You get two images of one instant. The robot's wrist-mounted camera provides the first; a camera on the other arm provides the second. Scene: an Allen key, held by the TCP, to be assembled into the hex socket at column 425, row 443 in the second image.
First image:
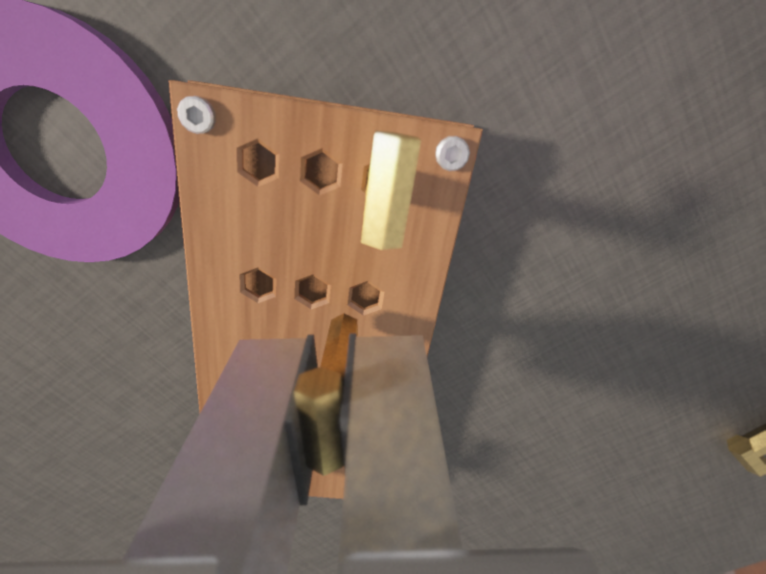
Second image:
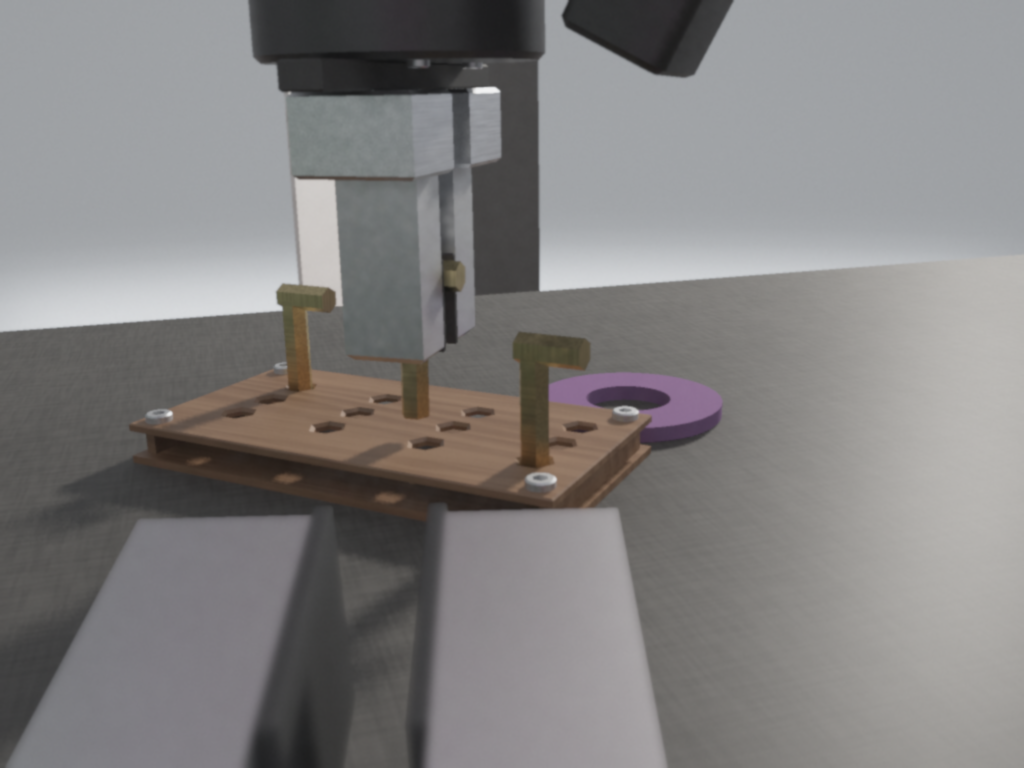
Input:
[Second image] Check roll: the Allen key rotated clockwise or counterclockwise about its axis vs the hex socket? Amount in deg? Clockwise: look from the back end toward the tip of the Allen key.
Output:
9° counterclockwise
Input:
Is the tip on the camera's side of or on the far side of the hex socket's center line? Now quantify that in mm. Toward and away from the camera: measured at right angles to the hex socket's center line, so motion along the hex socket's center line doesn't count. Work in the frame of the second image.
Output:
6.6 mm to the far side
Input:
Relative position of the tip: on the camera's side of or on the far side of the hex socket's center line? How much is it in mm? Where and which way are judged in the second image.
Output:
6.6 mm to the far side
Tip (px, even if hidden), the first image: (344, 324)
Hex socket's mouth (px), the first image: (365, 298)
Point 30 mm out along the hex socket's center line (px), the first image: (361, 376)
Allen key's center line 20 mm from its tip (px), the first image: (335, 377)
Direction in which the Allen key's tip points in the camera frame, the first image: [0.01, -0.45, 0.89]
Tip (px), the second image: (415, 416)
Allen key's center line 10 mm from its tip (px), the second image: (414, 377)
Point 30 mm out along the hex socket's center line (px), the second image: (420, 324)
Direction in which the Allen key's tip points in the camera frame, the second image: [0.00, 0.96, 0.27]
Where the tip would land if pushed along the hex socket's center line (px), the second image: (416, 434)
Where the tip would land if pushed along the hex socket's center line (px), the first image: (346, 314)
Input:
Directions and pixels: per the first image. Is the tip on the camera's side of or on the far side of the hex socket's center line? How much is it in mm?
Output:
5.2 mm to the far side
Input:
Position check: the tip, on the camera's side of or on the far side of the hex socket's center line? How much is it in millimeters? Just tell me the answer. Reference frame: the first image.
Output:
5.2 mm to the far side
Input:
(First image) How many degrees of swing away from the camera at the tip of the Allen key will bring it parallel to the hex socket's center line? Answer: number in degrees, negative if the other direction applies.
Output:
0
